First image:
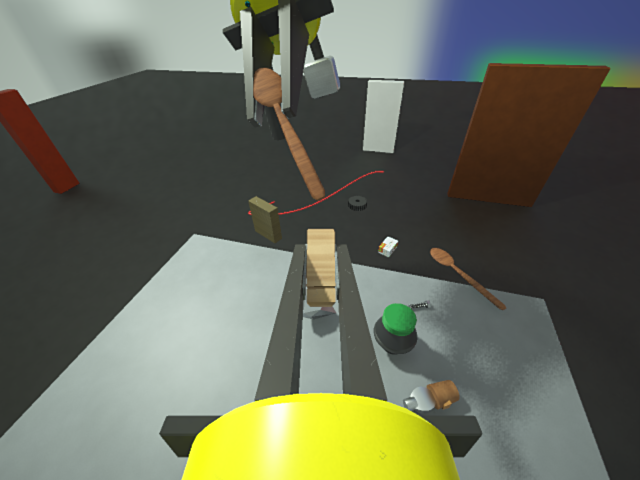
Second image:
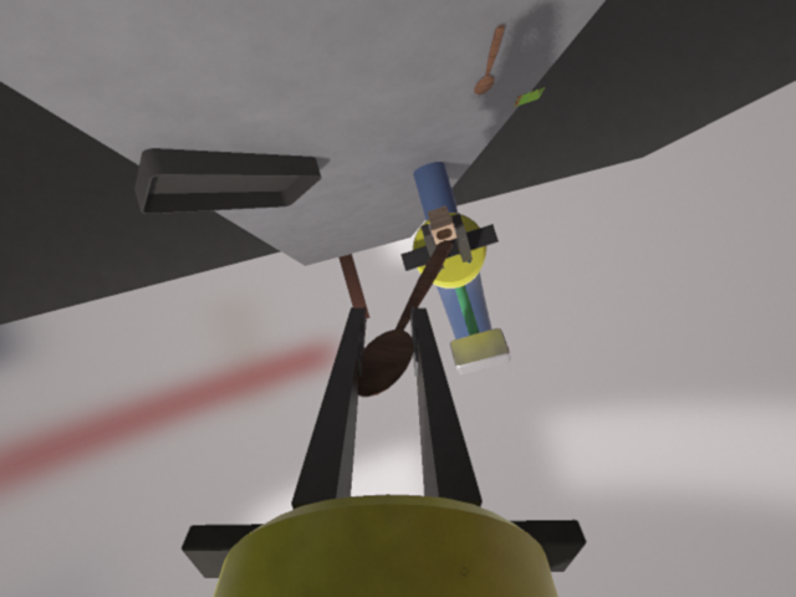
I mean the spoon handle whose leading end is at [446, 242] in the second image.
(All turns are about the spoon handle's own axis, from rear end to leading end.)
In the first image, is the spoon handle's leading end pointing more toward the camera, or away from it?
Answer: Toward
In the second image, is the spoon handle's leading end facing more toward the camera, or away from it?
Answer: Away
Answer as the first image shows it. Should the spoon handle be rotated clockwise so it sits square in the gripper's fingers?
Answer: No
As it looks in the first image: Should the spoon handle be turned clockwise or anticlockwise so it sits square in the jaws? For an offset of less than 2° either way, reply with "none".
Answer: Anticlockwise
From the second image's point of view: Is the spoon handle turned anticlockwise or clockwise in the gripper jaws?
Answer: Anticlockwise
